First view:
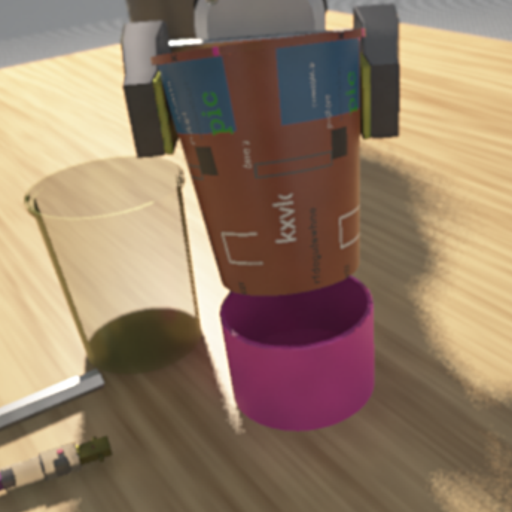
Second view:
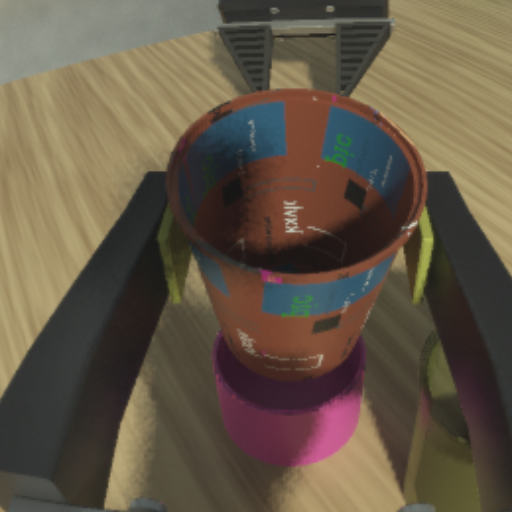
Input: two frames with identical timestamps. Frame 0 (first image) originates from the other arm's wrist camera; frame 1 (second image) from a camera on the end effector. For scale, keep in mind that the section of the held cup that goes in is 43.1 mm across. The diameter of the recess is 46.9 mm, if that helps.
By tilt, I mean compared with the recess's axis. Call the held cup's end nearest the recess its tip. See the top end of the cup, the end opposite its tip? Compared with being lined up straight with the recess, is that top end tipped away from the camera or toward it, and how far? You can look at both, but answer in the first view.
Away from the camera, 13 degrees.
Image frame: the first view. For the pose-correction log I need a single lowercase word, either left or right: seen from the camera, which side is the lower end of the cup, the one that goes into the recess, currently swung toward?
right
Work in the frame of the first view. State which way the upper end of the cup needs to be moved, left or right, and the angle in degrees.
Right, 2 degrees
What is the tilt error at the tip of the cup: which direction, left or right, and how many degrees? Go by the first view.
Right, 2°
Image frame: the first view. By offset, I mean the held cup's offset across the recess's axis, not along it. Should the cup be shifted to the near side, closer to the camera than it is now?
No
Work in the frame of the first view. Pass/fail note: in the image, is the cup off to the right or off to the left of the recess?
Off to the left
